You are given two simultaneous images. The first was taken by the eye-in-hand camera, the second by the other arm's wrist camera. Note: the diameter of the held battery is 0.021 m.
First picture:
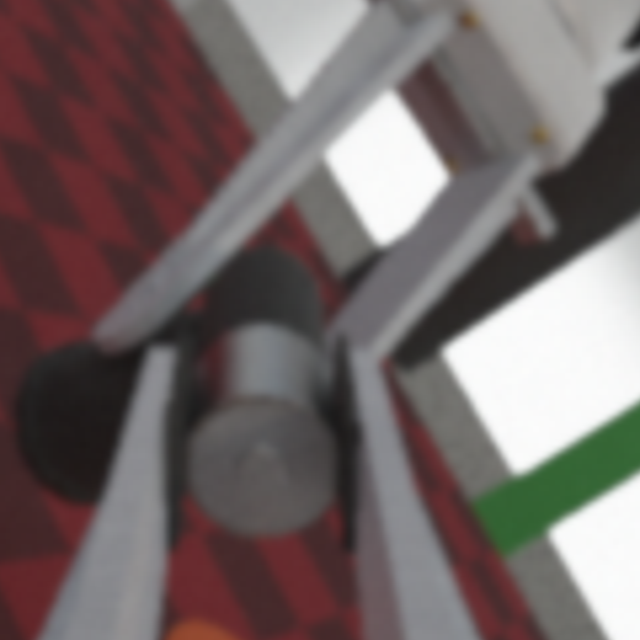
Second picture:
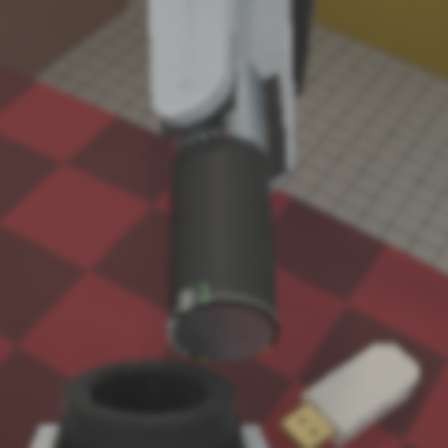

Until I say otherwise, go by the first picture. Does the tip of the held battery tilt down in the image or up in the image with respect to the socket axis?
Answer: up

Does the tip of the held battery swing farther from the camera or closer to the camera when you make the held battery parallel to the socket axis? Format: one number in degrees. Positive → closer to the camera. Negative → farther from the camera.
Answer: 50

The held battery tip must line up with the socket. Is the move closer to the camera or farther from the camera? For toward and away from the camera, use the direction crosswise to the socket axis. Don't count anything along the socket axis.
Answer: farther

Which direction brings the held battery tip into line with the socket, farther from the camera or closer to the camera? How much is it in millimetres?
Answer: 3.3 mm farther

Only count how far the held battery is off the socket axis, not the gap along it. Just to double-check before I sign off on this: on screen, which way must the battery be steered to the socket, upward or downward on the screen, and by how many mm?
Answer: Downward, 13.8 mm

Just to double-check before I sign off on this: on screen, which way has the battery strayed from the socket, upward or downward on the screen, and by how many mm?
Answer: Upward, 13.8 mm
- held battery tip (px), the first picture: (262, 301)
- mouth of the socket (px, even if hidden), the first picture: (252, 382)
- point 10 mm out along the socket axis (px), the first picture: (289, 372)
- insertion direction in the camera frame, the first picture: [-0.64, 0.20, 0.74]
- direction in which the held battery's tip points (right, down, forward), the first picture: [0.04, -0.33, 0.94]
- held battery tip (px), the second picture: (223, 335)
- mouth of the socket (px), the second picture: (149, 387)
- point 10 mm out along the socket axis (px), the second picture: (149, 339)
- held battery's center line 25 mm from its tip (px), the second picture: (221, 233)
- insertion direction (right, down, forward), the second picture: [0.00, 0.92, 0.39]
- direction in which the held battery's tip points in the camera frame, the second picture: [-0.03, 0.87, -0.49]
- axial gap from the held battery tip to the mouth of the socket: 11.9 mm
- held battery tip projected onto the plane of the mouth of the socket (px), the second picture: (221, 394)
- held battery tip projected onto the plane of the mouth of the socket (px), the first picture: (219, 314)
